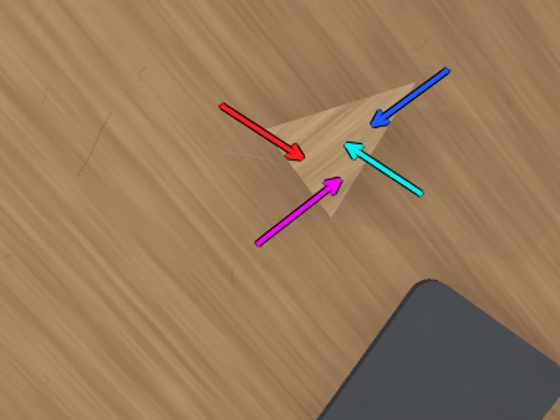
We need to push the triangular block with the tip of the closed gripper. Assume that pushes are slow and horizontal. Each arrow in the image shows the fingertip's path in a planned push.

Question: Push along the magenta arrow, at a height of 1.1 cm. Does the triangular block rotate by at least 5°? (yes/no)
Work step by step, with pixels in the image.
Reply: The push goes from (258, 243) to (338, 180).
In the image, it goes mostly right.
The center of mass is at (334, 150).
The push's line passes below the center of mass.
Pushing right, below the center of mass, turns it counterclockwise.
Answer: yes
